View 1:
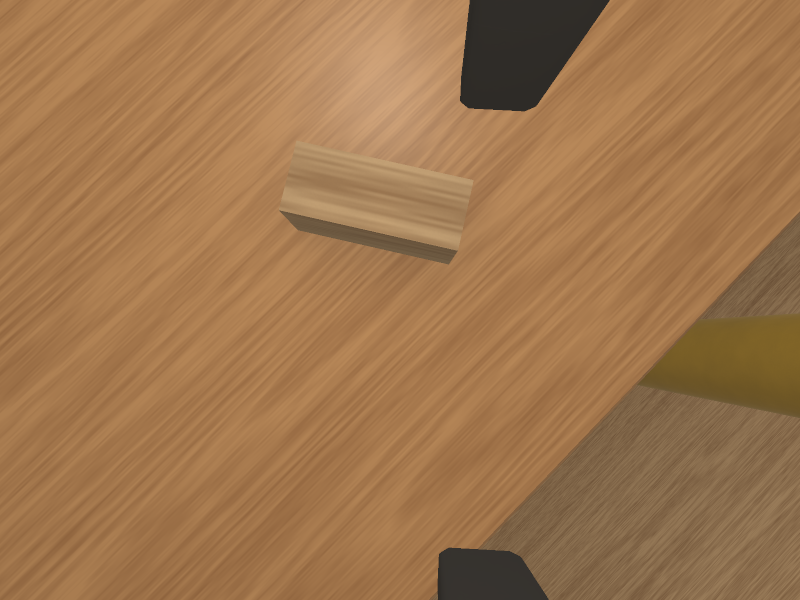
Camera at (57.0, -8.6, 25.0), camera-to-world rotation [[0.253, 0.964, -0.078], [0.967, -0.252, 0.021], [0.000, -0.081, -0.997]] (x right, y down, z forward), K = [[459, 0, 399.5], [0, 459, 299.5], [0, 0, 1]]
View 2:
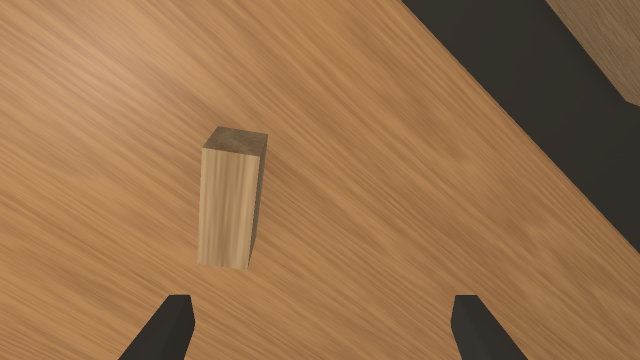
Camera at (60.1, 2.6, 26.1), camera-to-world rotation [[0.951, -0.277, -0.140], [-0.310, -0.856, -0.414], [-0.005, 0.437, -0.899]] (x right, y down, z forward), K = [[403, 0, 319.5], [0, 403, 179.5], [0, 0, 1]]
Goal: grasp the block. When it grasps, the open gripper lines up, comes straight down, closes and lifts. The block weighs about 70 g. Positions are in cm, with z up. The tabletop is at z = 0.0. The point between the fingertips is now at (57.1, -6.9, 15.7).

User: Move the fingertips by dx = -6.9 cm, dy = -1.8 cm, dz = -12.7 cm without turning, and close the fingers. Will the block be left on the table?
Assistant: No

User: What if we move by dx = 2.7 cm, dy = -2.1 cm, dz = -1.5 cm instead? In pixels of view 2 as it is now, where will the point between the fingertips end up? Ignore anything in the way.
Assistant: (407, 304)

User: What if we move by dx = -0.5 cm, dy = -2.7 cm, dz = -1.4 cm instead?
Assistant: (331, 334)

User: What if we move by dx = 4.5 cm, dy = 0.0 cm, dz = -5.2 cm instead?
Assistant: (419, 200)

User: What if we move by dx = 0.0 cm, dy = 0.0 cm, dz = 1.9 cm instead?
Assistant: (322, 355)

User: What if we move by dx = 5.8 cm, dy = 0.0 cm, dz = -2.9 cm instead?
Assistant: (466, 219)

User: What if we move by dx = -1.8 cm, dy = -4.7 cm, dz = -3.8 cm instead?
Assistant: (317, 330)

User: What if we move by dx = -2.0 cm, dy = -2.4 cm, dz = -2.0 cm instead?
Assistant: (293, 327)
